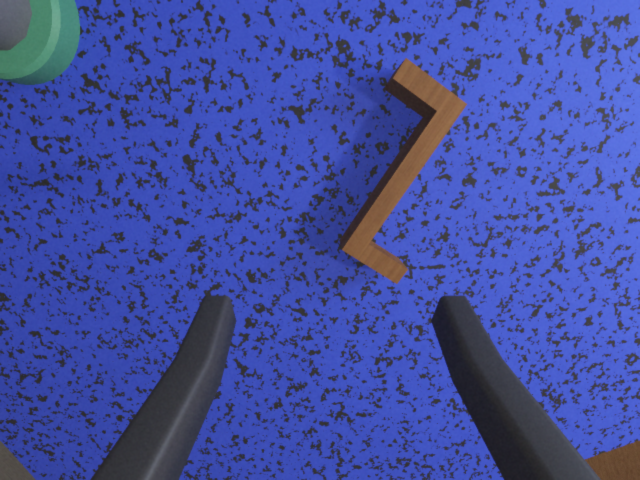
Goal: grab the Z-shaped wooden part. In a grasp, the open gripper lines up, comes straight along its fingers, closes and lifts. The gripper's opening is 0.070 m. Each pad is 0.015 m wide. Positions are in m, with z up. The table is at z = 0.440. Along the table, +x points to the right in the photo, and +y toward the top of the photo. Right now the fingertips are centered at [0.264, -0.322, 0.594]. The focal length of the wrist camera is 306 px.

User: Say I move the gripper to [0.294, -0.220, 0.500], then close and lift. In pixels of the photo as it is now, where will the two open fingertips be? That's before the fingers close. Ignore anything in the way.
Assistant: [318, 66] and [442, 66]

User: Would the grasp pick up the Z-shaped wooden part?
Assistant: No.
